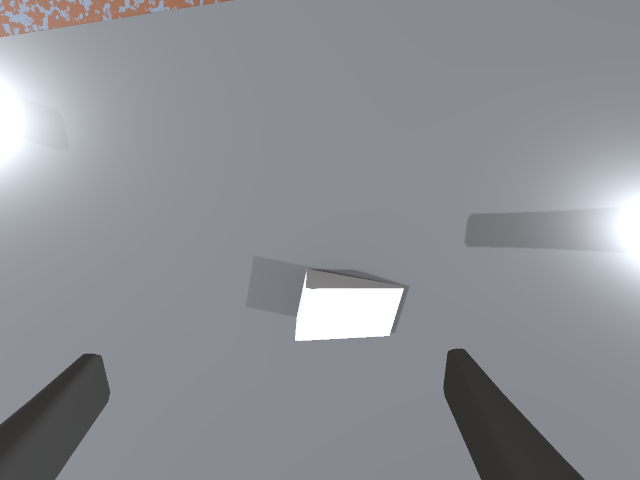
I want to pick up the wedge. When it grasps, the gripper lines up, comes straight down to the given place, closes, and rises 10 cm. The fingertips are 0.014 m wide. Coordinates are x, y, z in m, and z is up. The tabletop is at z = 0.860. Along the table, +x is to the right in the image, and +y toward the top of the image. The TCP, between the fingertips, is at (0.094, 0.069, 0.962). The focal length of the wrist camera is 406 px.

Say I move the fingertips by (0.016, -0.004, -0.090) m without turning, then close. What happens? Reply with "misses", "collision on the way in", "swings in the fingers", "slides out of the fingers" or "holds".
misses
